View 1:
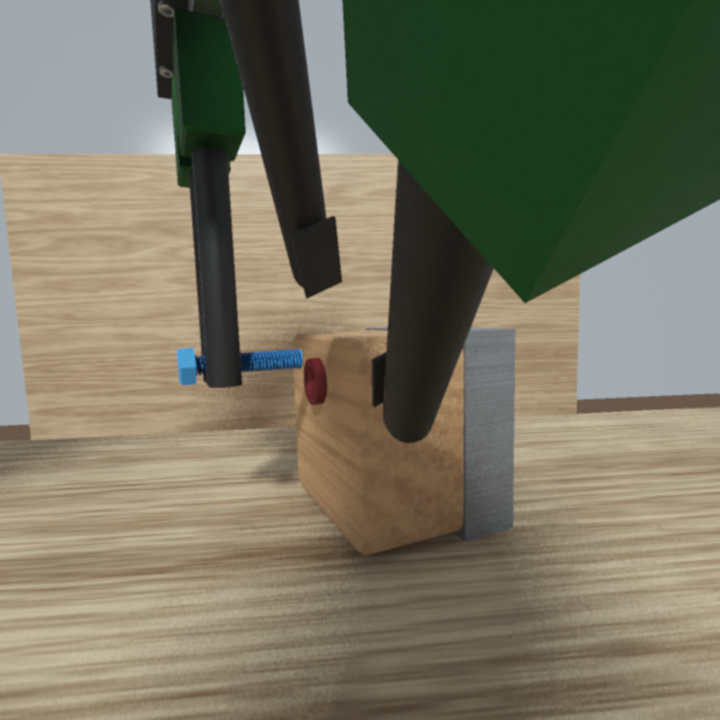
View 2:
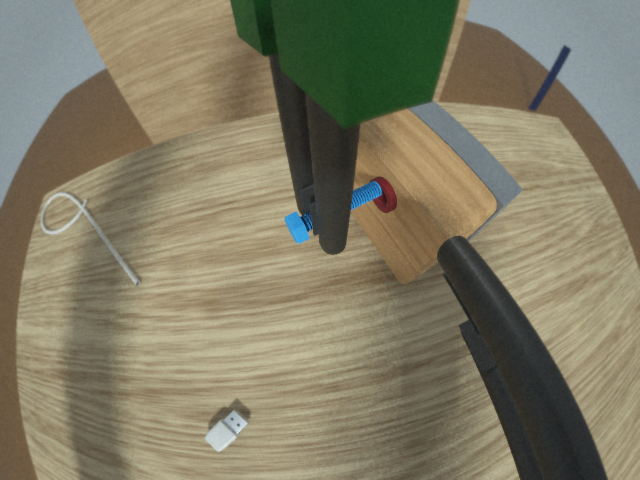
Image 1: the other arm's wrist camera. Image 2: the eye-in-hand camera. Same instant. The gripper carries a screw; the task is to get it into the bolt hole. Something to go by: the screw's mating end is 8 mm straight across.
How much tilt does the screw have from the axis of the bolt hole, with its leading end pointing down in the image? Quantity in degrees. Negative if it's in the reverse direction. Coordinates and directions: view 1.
0
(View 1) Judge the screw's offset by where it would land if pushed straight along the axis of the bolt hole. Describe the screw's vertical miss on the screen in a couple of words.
Too far up
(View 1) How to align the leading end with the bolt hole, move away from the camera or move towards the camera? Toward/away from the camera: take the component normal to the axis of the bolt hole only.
Away
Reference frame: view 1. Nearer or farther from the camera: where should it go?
farther
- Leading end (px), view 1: [300, 358]
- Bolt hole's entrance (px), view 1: [310, 381]
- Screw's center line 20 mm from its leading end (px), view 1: [248, 362]
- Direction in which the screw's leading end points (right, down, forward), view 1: [0.91, -0.07, 0.40]
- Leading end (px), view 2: [376, 188]
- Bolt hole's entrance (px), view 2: [379, 196]
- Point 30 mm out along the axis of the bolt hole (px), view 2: [327, 222]
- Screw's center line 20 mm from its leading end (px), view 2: [340, 206]
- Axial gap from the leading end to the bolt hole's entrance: 4 mm
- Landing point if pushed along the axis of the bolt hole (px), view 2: [383, 185]
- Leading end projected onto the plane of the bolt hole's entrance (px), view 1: [309, 358]
